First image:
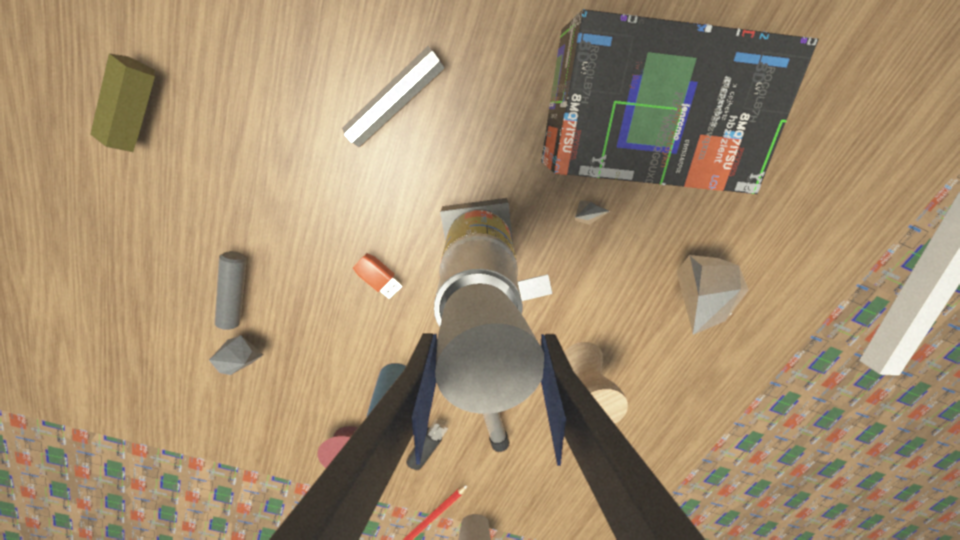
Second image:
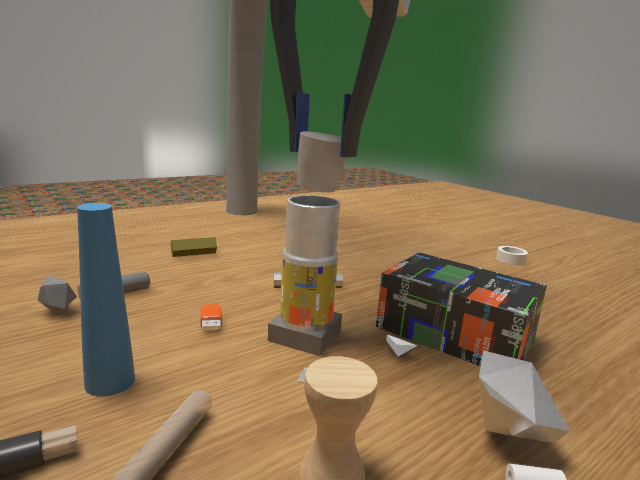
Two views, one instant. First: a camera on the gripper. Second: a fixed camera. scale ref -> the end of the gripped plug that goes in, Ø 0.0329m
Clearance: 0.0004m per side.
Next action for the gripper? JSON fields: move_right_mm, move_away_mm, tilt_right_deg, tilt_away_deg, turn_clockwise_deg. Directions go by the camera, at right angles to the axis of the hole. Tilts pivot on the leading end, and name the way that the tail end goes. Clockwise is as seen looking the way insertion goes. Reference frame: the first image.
{"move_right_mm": 0.1, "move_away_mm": 3.3, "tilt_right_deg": -7, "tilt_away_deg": 0, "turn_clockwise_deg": 0}
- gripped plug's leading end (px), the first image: [478, 314]
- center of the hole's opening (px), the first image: [478, 310]
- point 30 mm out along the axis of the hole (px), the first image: [478, 351]
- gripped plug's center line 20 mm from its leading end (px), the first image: [484, 343]
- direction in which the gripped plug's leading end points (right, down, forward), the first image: [-0.13, -0.41, 0.90]
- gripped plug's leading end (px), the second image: [316, 186]
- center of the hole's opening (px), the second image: [313, 200]
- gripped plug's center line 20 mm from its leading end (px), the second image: [321, 159]
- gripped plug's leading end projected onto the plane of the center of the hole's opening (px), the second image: [315, 200]
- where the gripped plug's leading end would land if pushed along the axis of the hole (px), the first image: [478, 303]

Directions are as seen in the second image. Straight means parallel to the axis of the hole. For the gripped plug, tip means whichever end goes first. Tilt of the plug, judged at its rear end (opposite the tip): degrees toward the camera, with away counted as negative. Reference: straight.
3.6°
